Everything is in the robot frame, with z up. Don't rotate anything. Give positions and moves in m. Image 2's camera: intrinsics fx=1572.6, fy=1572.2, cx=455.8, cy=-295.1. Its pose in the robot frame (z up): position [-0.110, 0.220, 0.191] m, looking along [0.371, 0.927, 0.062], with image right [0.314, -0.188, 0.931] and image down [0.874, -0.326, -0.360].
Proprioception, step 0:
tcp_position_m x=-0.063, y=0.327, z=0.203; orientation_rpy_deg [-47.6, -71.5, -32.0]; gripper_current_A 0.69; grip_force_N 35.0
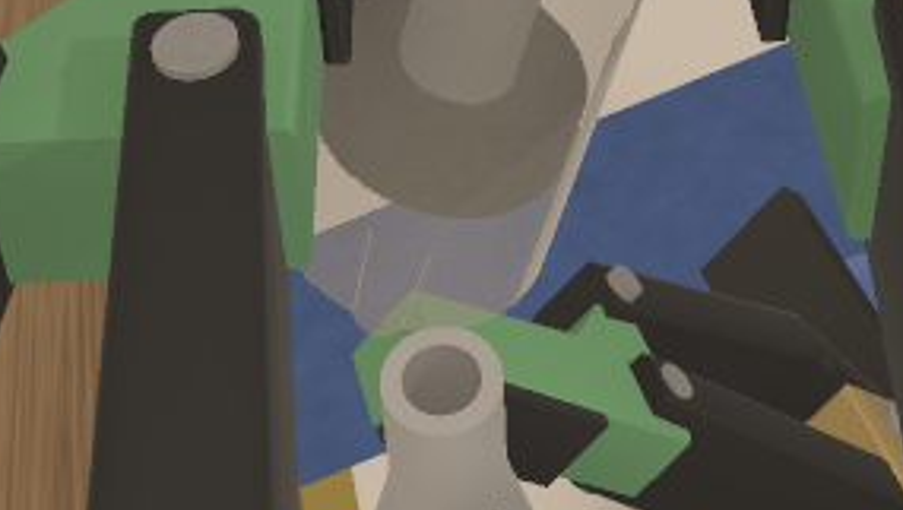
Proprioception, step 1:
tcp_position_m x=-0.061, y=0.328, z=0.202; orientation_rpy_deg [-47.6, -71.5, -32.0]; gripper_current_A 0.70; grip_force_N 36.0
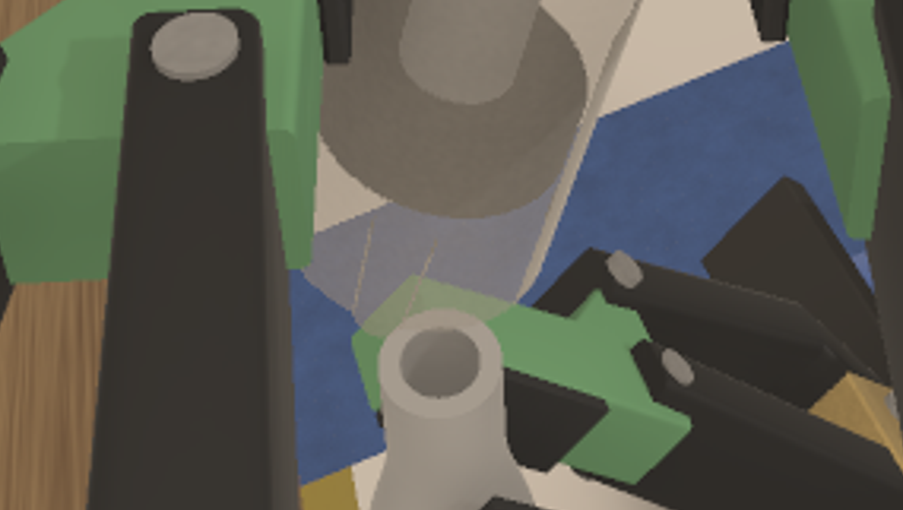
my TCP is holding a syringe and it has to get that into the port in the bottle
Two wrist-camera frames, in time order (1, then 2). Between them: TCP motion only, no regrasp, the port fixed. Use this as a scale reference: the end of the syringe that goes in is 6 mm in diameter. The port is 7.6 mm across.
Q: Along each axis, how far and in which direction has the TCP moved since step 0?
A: x=0.002, y=0.001, z=-0.001
